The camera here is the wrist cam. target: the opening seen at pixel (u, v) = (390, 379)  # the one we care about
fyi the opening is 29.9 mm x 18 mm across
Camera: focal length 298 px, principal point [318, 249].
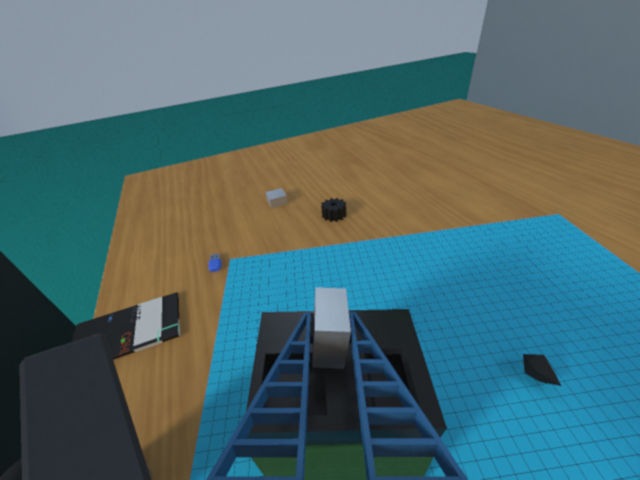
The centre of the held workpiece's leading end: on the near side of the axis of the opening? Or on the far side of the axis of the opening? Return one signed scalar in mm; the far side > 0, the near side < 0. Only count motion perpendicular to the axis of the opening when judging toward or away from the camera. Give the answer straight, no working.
9.5
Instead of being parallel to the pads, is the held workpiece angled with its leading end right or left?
Left
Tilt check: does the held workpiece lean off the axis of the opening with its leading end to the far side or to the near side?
Near side
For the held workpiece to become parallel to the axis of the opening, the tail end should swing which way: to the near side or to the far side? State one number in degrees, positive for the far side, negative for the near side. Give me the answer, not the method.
-5
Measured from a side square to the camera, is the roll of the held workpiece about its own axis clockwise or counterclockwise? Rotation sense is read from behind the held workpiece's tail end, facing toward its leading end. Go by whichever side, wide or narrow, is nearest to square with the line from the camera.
Counterclockwise
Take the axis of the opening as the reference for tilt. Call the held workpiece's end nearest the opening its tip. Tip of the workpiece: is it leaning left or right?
Left.
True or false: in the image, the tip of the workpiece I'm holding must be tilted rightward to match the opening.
True
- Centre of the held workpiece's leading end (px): [327, 344]
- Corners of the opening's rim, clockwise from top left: [367, 352], [401, 352], [416, 411], [377, 411]
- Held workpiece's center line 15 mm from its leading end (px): [329, 325]
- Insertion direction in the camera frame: [0.01, 0.77, 0.64]
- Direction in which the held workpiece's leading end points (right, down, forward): [-0.06, 0.81, 0.58]
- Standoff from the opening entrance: 4.7 mm
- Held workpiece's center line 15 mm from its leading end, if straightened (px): [327, 327]
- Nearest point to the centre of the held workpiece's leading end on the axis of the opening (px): [391, 374]
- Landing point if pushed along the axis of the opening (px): [327, 349]
